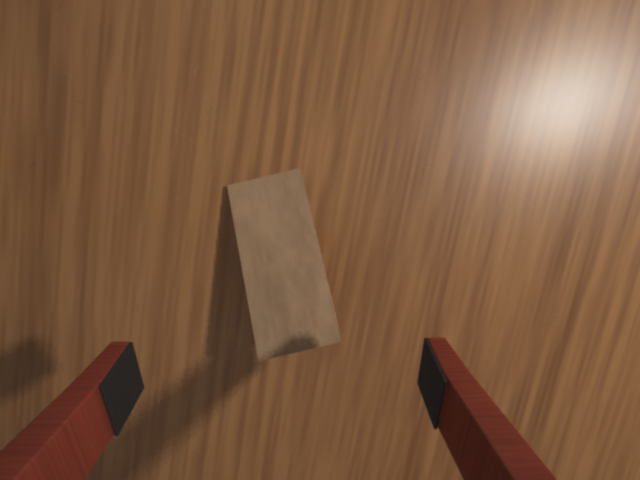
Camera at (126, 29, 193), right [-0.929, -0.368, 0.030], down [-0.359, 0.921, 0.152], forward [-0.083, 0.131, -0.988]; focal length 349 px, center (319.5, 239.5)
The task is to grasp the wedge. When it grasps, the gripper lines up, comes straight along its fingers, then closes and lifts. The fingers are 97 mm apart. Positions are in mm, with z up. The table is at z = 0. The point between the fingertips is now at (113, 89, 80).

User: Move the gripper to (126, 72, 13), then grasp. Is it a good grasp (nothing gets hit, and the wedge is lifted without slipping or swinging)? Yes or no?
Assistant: Yes

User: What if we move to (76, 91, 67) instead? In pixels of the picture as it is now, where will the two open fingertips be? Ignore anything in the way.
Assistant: (247, 383) and (493, 378)

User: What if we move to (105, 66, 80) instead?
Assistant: (181, 312) and (467, 309)

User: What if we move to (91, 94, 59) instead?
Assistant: (213, 367) and (448, 363)
